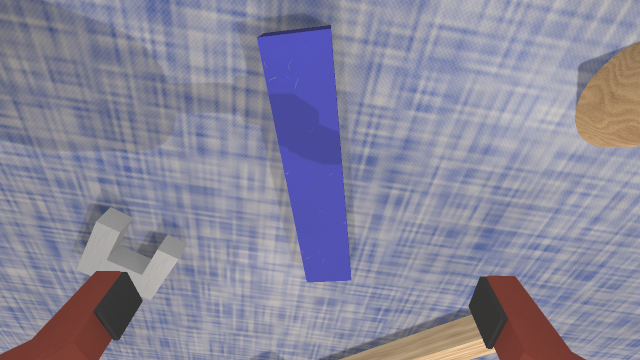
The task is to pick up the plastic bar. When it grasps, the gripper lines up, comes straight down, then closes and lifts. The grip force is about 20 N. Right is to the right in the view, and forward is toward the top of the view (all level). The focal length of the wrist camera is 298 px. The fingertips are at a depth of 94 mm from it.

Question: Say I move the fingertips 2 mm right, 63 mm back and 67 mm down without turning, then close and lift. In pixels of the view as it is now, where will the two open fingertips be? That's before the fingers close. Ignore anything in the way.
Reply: [231, 262] and [403, 263]

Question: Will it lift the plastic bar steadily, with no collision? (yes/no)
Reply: yes
